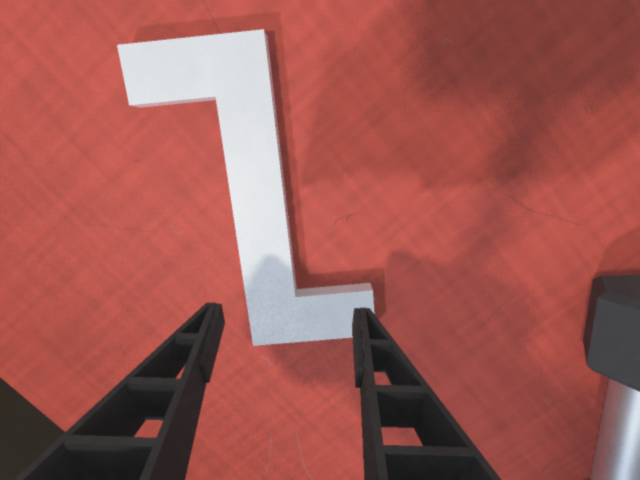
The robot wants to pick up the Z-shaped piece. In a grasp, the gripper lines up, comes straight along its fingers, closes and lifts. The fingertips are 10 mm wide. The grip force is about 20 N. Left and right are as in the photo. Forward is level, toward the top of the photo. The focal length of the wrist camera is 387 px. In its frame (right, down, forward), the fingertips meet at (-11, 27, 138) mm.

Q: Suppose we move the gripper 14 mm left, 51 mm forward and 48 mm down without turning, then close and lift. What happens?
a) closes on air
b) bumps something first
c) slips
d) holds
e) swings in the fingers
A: d

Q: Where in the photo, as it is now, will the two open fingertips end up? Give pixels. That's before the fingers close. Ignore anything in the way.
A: (213, 162) and (316, 165)

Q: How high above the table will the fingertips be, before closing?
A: 7 mm

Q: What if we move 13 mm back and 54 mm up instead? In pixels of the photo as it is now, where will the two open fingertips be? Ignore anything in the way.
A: (169, 467) and (369, 473)

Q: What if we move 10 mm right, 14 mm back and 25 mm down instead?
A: (264, 318) and (371, 322)

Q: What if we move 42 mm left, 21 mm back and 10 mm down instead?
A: (128, 350) and (244, 354)

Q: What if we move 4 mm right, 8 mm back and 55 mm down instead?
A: (260, 280) and (352, 283)

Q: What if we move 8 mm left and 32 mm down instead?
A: (222, 281) and (327, 285)

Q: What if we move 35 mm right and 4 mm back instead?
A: (321, 323) and (449, 327)

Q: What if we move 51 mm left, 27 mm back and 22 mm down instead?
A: (122, 348) and (229, 351)
